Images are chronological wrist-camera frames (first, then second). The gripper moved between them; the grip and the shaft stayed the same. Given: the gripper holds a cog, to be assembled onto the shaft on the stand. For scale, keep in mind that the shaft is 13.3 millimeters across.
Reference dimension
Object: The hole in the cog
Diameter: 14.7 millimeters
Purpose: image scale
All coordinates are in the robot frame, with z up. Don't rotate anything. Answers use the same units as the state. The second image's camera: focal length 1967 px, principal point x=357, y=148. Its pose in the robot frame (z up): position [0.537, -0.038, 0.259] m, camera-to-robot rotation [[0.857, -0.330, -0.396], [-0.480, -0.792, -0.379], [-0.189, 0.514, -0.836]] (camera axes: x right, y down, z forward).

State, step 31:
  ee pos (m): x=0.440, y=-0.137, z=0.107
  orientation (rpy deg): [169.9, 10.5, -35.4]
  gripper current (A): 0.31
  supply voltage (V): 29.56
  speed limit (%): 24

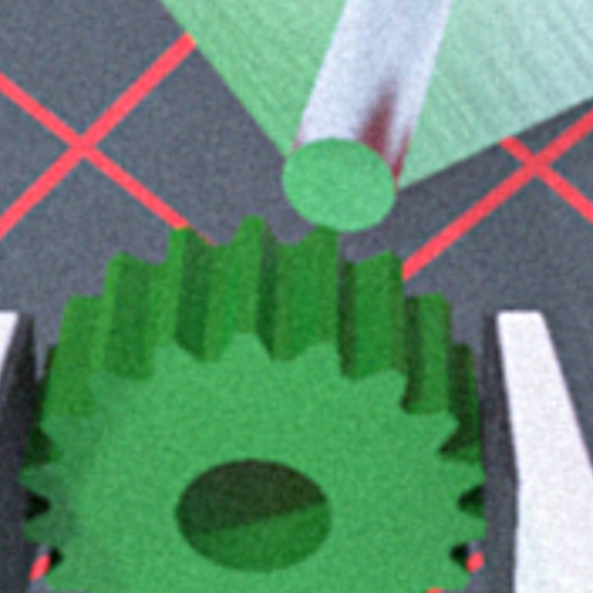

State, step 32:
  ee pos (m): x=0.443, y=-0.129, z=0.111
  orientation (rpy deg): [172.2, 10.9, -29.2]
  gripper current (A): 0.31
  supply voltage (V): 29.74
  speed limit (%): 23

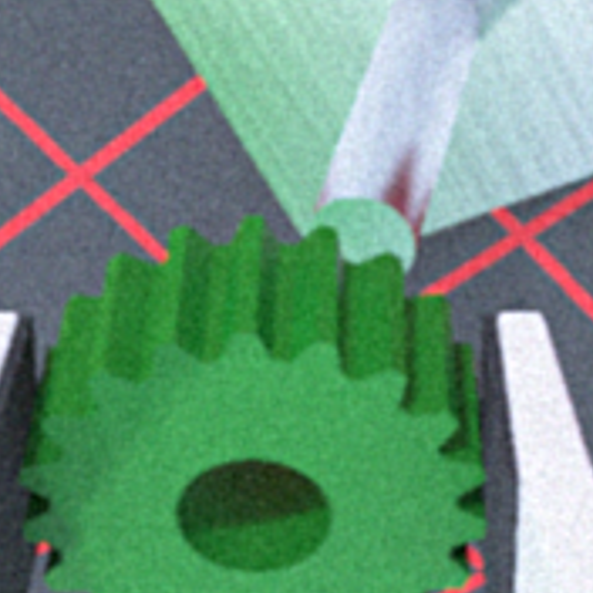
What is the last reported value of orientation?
[172.2, 10.9, -29.2]
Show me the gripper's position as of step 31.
x=0.440, y=-0.137, z=0.107
